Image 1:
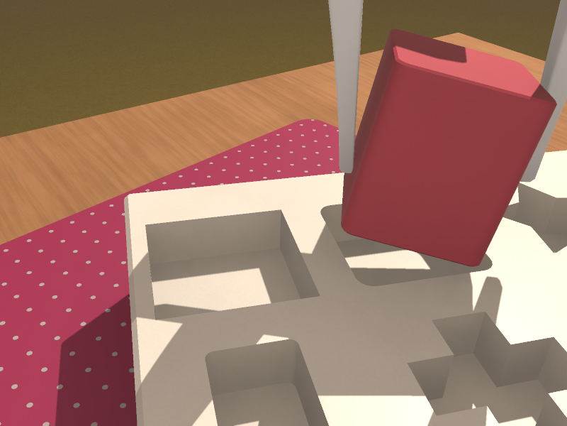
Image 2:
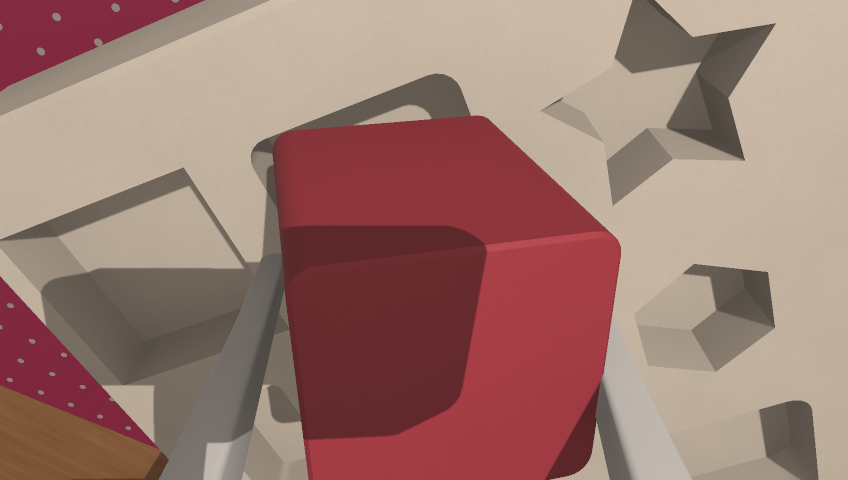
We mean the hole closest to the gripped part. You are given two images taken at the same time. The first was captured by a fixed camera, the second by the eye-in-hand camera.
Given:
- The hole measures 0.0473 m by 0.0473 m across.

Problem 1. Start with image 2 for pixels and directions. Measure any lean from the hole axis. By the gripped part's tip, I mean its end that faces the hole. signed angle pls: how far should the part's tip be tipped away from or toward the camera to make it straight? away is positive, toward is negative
-5.1°

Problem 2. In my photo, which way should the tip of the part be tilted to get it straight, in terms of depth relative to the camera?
Toward the camera

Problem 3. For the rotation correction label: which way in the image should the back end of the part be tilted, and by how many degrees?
Left, 10.9°

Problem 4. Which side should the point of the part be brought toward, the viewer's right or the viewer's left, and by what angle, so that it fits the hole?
The viewer's right, 10.9°

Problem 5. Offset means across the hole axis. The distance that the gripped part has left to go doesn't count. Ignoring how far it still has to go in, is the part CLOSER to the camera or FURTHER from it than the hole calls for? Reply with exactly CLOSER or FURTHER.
FURTHER

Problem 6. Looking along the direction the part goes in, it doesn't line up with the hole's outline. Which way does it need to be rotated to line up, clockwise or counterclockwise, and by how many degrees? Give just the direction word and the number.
counterclockwise 21.3
